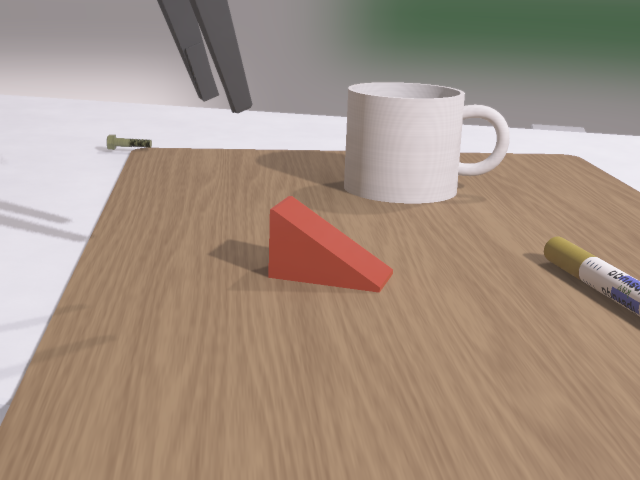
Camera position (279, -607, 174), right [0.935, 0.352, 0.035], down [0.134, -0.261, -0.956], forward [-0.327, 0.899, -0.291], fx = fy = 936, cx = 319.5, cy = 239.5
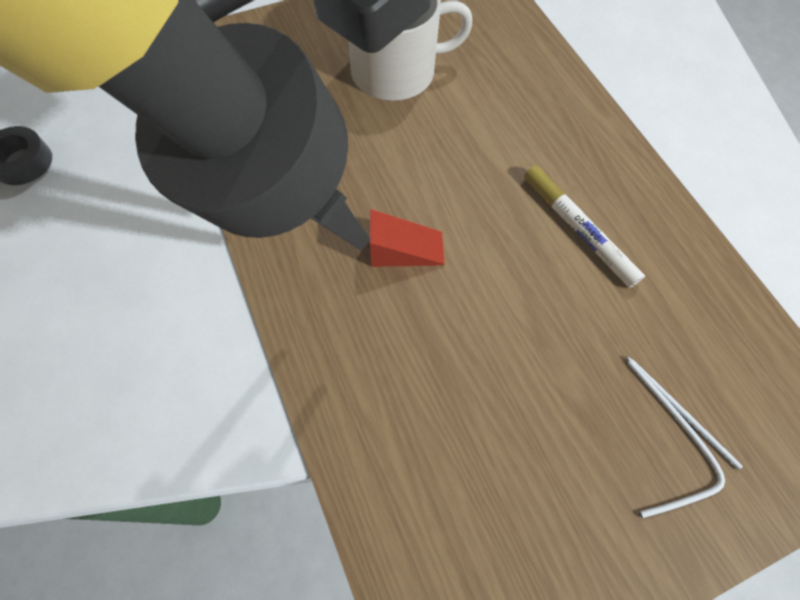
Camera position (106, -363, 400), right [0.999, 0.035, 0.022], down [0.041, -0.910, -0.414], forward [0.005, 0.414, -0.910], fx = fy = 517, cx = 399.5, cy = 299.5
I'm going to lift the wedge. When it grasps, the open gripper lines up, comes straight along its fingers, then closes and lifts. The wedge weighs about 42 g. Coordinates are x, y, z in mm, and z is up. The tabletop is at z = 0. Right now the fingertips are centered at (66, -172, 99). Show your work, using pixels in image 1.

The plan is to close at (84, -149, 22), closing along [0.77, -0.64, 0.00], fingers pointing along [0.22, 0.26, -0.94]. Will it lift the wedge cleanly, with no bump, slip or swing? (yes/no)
Open fingertips: (258, 232) and (287, 249)
Their height above the table: 22 mm
Way in: clear.
The fingers overlap it by 18 mm from their tips.
They meet a corner or a slope.
That's too steep for friction to hold.
Answer: no
